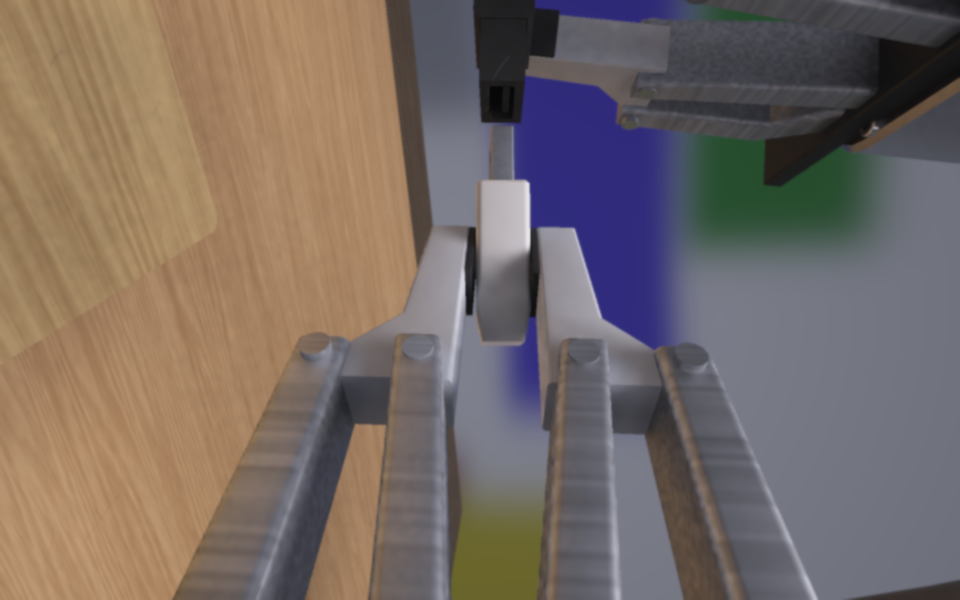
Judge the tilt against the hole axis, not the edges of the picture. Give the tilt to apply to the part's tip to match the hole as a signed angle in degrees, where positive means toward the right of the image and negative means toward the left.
+2°

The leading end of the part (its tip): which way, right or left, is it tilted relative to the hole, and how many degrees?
Left, 2°

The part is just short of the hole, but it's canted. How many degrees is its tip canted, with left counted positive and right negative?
+2°

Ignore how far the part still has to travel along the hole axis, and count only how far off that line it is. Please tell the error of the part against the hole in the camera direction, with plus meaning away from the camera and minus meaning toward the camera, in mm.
+5 mm

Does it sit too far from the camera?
Yes.

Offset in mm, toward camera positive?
-5 mm
